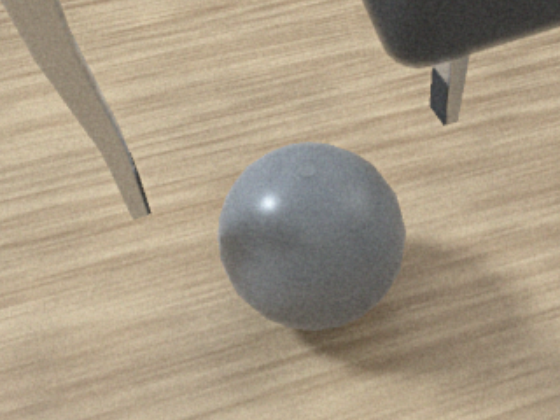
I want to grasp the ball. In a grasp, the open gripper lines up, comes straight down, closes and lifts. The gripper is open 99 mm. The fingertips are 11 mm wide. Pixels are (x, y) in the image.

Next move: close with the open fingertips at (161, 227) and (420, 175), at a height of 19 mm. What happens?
A finger catches its edge, and pushes it aside.
